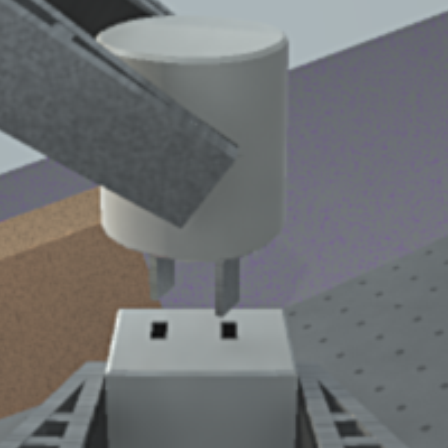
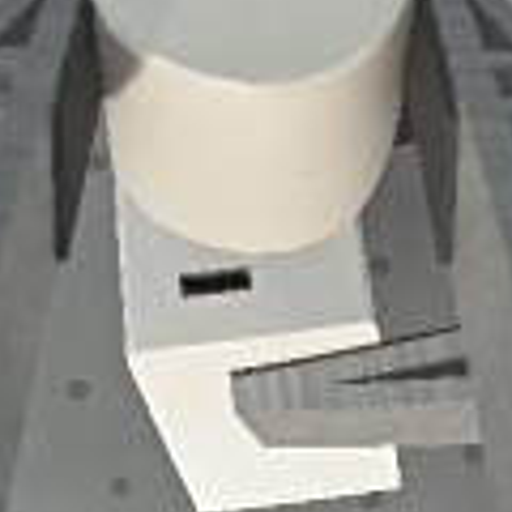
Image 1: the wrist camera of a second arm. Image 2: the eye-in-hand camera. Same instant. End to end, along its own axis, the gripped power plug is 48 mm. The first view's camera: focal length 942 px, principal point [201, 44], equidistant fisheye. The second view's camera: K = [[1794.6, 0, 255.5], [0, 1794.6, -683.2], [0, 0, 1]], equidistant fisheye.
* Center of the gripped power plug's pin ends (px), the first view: [194, 301]
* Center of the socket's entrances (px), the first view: [194, 330]
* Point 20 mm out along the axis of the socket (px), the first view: [193, 227]
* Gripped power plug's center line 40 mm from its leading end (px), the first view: [192, 80]
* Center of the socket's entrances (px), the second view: [210, 233]
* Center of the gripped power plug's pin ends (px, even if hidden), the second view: [254, 192]
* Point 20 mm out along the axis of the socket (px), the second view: [185, 151]
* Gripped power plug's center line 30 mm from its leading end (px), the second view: [255, 50]
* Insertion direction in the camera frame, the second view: [0.11, 0.82, 0.57]
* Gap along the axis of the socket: 8.3 mm
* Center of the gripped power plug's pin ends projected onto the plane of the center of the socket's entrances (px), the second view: [262, 225]
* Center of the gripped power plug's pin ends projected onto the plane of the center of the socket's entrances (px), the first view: [194, 344]

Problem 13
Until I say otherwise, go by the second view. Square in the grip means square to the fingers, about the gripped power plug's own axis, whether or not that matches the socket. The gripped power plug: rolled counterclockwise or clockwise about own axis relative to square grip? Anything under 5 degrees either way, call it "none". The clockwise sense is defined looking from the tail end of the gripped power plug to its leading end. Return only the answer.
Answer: Clockwise

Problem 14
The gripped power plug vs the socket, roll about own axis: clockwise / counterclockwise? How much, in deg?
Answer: Clockwise, 28 degrees

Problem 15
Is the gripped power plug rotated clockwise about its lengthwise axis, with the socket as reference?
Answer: Yes

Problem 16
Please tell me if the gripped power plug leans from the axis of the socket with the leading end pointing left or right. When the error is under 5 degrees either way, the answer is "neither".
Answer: Left
